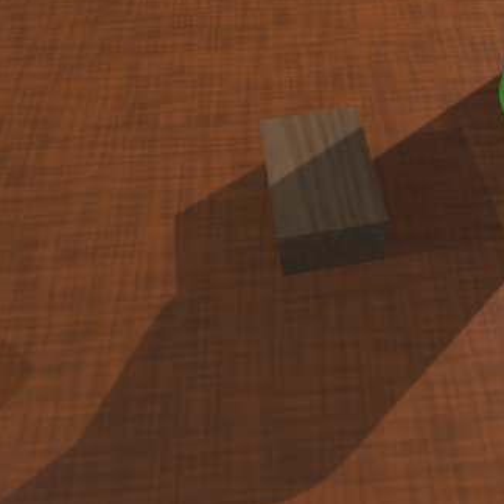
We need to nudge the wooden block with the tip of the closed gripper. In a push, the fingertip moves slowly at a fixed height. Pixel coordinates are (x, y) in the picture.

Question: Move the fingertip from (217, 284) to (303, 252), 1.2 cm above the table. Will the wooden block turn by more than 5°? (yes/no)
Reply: yes
